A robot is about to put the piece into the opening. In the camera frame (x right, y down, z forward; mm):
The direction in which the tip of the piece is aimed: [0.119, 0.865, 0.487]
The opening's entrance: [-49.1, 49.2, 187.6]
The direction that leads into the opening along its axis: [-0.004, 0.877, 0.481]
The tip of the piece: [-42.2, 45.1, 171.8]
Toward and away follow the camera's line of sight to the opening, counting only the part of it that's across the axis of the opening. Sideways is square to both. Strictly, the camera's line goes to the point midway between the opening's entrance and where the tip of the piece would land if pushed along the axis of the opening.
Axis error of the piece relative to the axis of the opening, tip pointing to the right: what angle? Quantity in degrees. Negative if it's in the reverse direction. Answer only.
6.8

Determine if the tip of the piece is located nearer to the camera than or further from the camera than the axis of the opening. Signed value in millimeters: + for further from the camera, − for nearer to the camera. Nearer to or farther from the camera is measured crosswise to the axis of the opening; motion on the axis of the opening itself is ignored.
-13

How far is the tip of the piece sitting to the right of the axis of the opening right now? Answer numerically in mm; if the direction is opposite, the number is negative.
3
